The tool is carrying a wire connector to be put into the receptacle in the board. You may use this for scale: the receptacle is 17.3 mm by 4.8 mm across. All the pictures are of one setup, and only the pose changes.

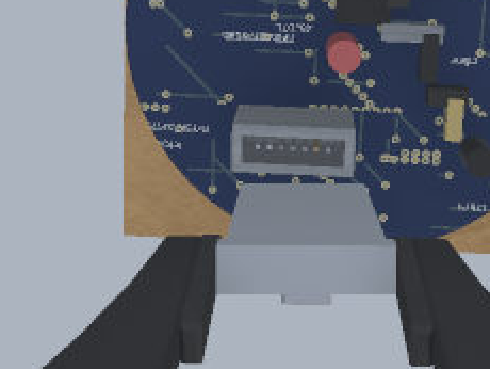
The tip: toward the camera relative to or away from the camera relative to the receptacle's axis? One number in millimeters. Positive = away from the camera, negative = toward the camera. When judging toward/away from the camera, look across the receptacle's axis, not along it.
-0.8

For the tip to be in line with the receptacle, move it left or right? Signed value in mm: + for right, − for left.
-1.7

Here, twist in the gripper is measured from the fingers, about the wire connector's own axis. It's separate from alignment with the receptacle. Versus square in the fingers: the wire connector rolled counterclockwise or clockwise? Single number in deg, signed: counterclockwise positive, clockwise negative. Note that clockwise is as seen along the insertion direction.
0

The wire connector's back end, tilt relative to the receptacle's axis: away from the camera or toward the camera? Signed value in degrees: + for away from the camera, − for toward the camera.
-9
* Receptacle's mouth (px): [293, 151]
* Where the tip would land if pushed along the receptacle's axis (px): [303, 147]

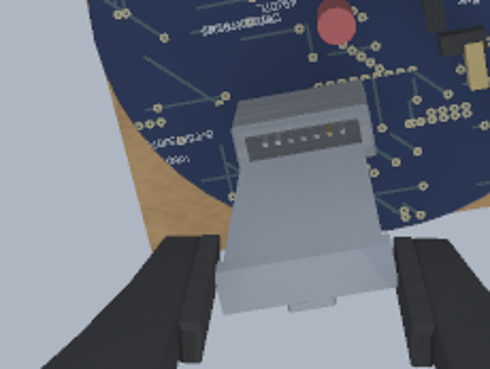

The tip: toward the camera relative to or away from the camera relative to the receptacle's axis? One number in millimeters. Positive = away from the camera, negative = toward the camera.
0.0

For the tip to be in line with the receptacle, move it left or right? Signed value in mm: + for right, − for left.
-0.1

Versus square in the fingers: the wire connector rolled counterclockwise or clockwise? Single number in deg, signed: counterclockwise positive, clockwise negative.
11

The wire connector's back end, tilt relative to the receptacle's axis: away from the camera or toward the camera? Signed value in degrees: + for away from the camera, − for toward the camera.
0
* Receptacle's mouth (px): [303, 142]
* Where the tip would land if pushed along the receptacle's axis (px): [304, 142]

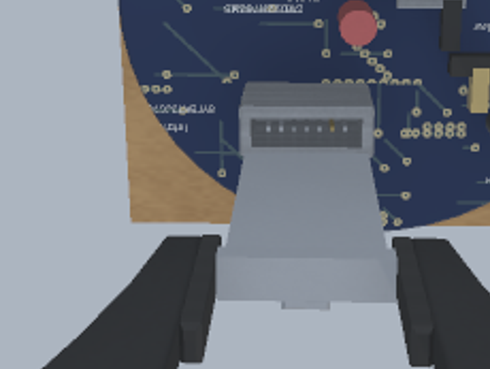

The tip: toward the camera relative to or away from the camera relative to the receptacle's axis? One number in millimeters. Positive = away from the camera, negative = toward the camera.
0.0

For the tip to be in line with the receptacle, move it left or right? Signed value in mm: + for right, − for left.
0.0

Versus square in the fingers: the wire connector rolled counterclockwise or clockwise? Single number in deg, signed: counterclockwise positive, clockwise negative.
0

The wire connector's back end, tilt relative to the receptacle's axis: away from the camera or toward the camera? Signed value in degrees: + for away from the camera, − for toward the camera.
0
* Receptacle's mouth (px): [306, 133]
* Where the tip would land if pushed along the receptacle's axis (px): [306, 133]

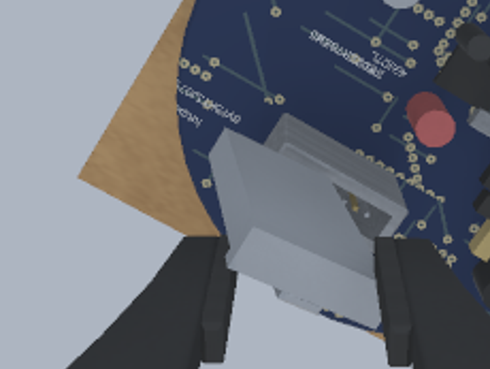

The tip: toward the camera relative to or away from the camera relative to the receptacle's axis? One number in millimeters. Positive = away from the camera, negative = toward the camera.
-7.0

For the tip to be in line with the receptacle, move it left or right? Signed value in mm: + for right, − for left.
8.4

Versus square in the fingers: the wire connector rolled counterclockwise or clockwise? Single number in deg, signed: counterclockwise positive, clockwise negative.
-32

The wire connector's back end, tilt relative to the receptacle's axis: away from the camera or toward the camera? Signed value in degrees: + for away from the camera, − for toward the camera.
2
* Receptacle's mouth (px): [333, 201]
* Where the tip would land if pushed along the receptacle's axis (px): [269, 160]

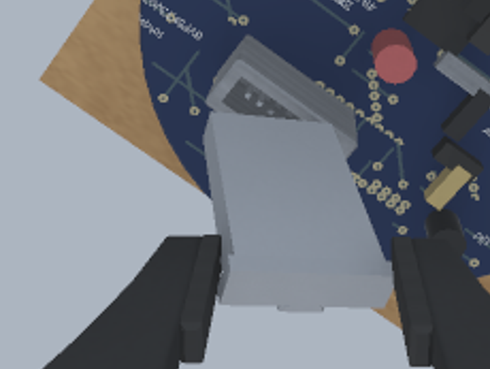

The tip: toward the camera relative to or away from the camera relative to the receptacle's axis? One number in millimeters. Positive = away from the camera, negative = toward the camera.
-0.4

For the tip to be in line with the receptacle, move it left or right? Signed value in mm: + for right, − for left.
1.7

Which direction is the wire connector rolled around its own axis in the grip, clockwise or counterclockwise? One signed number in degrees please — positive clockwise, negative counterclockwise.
16

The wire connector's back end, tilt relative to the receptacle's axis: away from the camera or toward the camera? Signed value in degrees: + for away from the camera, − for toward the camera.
12
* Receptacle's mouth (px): [281, 124]
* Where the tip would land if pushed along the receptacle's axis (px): [269, 120]

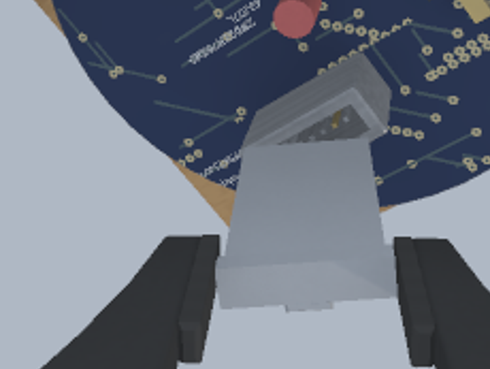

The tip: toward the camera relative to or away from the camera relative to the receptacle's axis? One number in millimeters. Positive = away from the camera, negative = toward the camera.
0.0

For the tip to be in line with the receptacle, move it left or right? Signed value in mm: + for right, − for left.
0.0

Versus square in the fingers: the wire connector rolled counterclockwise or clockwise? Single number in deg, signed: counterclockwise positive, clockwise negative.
6

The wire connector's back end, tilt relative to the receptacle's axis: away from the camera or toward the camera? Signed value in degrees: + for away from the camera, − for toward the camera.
-7
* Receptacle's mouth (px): [310, 143]
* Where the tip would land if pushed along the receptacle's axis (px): [310, 144]
